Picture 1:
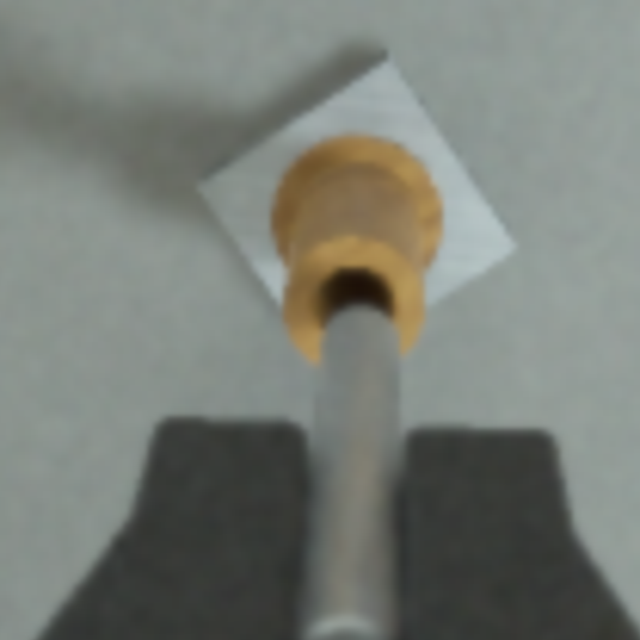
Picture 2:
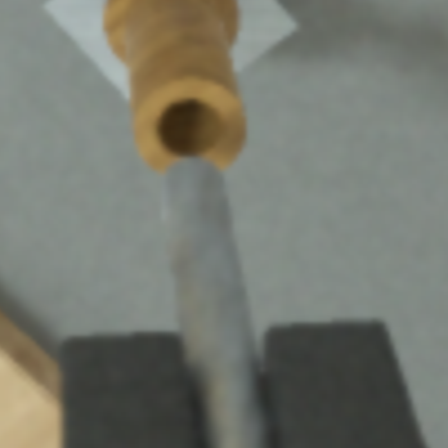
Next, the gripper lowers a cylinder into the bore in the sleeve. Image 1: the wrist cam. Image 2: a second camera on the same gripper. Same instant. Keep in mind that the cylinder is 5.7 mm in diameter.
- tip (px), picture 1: (360, 344)
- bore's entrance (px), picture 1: (353, 306)
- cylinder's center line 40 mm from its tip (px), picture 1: (351, 566)
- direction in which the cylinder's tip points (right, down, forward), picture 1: [0.01, -0.26, 0.97]
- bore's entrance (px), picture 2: (190, 130)
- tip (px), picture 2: (192, 183)
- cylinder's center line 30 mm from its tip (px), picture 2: (228, 399)
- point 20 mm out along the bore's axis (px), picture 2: (209, 246)
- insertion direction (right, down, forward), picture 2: [0.00, -0.33, 0.94]
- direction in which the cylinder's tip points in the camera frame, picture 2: [0.00, -0.34, 0.94]
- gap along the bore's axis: 9.5 mm
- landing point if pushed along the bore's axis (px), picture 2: (183, 131)
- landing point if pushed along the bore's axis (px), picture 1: (362, 305)
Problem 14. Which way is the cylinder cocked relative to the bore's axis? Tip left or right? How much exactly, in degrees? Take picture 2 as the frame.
0°
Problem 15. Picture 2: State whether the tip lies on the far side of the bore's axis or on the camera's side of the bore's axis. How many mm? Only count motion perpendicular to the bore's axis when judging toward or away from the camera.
far side, 0.1 mm
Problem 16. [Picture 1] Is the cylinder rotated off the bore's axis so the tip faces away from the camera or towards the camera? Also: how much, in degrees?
away, 1°
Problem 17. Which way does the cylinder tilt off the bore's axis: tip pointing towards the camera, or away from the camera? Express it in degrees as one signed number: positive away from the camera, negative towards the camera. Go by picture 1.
1
